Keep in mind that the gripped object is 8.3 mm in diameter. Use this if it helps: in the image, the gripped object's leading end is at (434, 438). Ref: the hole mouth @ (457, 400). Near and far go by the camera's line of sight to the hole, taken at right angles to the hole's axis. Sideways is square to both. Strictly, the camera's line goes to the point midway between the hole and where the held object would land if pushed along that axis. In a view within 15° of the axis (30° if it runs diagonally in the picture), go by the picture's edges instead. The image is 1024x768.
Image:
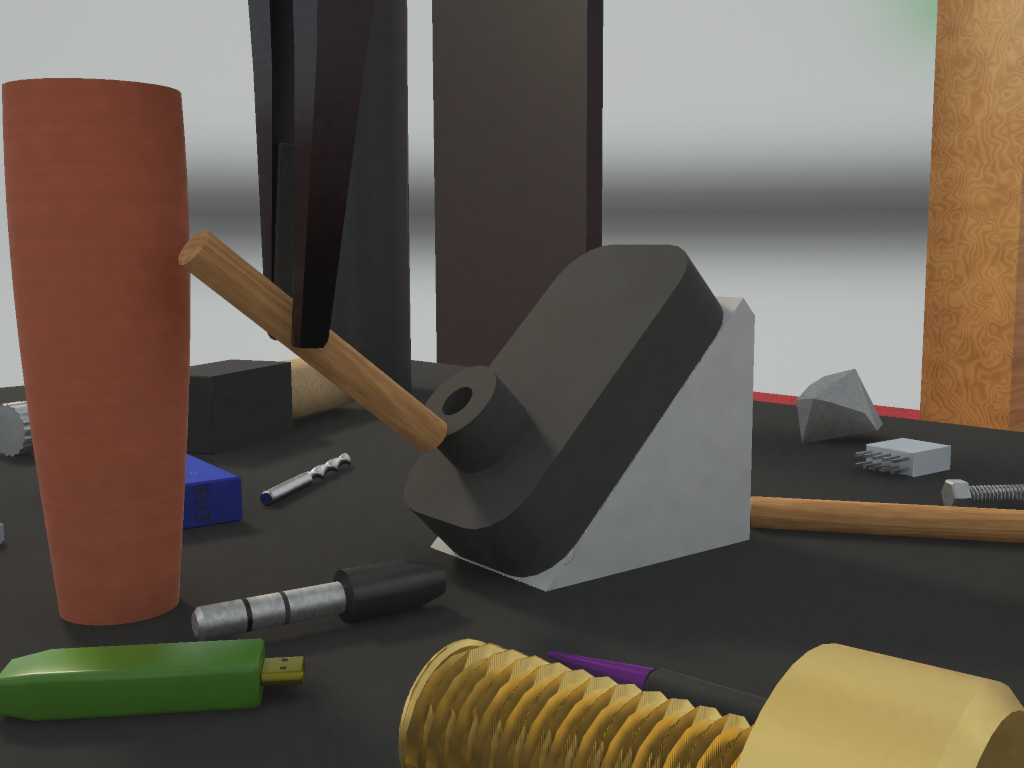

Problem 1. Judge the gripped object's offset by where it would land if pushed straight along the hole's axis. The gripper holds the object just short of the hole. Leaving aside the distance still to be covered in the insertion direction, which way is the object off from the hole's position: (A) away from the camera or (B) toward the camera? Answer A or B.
B
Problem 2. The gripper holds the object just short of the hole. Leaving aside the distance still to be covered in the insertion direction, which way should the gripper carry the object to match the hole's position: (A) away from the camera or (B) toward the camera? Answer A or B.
A
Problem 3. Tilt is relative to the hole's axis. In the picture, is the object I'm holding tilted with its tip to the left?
No
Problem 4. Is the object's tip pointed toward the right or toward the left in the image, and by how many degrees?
Toward the right, 7°
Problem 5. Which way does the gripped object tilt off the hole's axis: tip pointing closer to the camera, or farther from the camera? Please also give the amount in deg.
farther, 2 degrees
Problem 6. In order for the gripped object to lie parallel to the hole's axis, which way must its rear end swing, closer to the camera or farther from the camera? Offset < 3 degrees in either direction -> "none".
none
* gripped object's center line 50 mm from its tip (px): (265, 304)
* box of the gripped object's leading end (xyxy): [422, 424, 446, 451]
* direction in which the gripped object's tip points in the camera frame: [0.63, 0.55, 0.55]
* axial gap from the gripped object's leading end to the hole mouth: 2.2 mm
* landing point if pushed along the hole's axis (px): (440, 444)
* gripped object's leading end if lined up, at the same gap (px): (451, 394)
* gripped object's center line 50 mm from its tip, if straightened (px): (285, 279)
